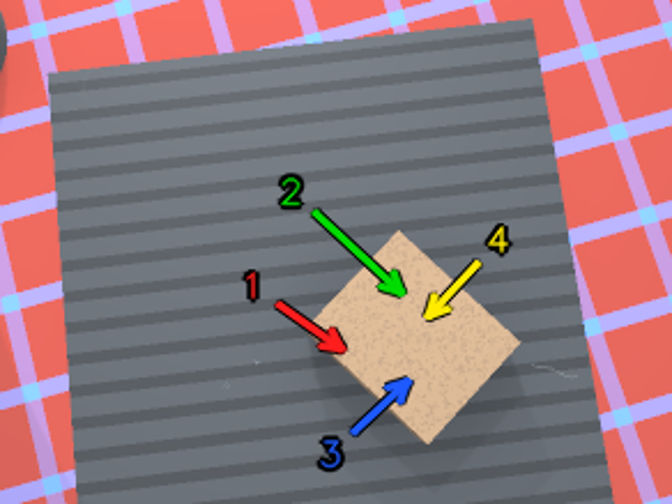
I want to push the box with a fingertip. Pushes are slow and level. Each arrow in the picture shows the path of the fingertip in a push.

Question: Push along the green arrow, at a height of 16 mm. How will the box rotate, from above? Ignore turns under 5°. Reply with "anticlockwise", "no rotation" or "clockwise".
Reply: clockwise
